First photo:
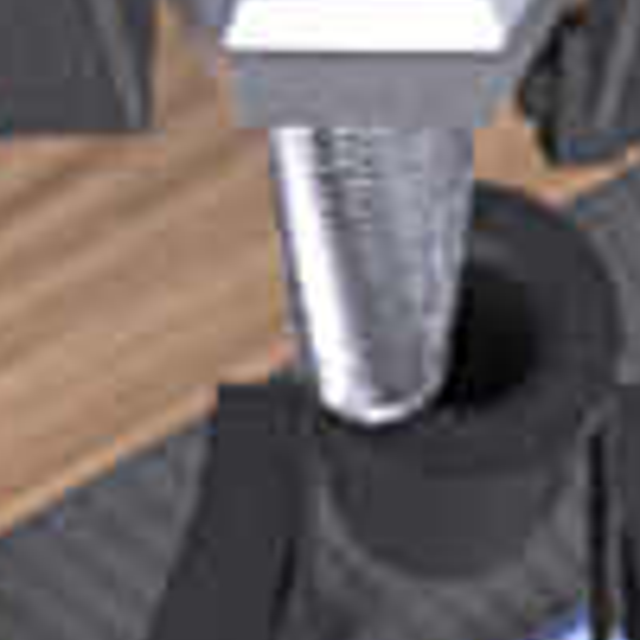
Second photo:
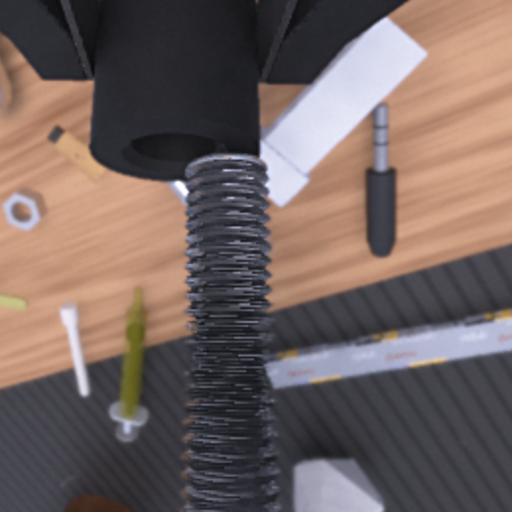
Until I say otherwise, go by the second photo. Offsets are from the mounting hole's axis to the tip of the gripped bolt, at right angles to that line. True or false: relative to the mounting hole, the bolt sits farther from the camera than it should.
False
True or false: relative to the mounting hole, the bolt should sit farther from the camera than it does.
True
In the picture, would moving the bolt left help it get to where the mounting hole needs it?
Yes
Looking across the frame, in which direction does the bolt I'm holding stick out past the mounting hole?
To the right.
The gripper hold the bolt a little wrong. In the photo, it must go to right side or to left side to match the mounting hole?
Left side
